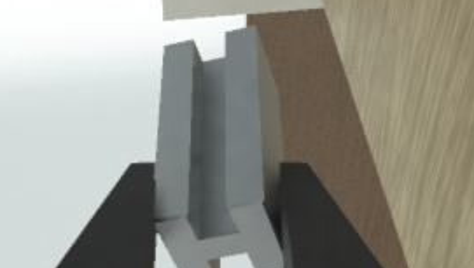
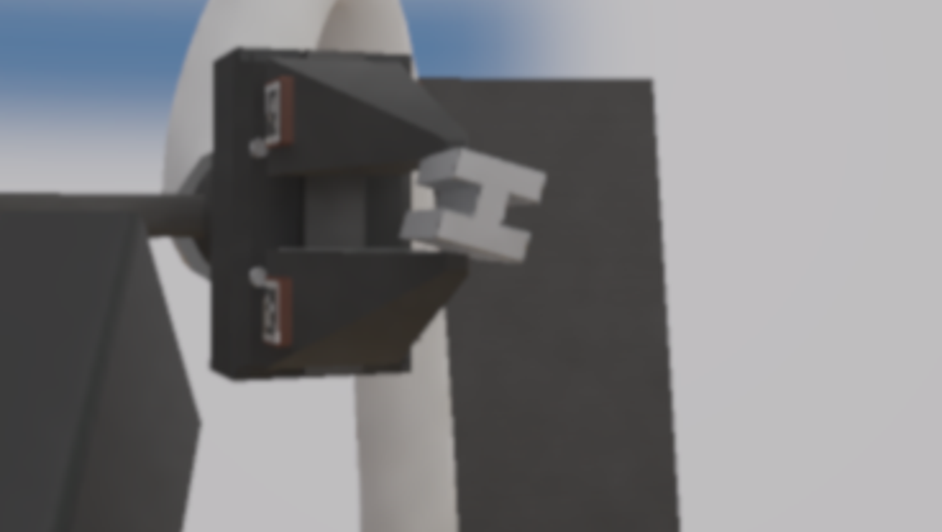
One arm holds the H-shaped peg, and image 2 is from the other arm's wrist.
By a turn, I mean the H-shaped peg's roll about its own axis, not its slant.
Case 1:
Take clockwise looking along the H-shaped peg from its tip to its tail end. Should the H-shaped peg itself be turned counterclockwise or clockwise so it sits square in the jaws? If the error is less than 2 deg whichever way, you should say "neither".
counterclockwise
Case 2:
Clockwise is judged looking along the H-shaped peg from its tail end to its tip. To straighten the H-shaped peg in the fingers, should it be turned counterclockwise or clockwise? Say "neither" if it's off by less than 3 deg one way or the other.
clockwise
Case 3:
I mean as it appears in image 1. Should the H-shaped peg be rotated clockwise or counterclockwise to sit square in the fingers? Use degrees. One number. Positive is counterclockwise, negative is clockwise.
-16.2
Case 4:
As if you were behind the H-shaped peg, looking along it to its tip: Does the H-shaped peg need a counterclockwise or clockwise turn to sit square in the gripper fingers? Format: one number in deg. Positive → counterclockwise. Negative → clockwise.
-16.2
